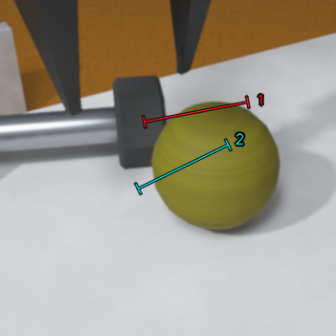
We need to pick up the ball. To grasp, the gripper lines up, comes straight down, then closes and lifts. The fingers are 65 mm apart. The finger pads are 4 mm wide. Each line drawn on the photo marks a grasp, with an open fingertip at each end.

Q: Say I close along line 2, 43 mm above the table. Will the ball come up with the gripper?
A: No
